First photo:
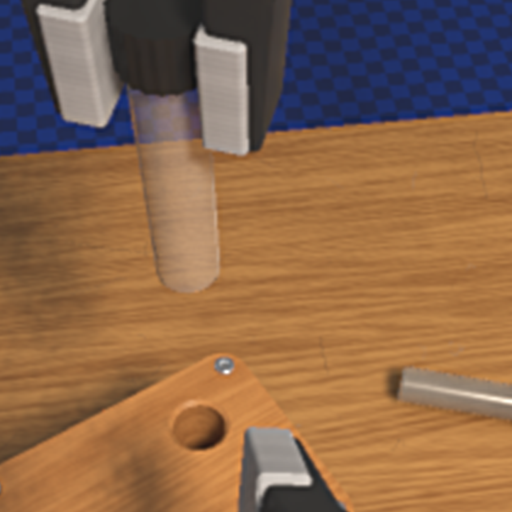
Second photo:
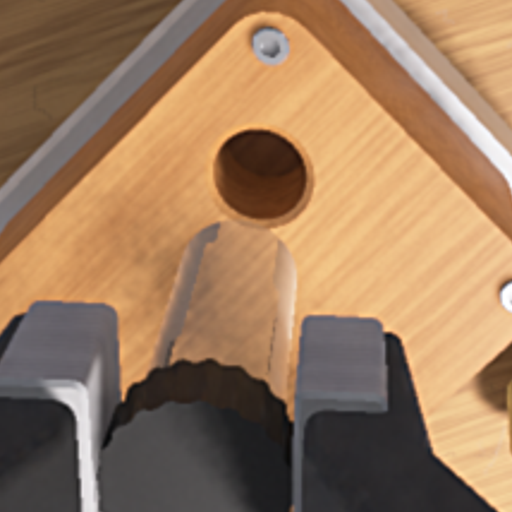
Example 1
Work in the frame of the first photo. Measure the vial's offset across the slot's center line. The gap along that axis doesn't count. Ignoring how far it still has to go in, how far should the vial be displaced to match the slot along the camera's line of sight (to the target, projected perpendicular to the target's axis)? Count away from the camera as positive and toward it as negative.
-3.0 mm
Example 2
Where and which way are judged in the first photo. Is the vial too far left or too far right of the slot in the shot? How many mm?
Right, 1.7 mm
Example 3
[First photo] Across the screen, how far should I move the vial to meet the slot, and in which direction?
1.7 mm to the left
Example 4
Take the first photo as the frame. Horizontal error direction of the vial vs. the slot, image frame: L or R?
R
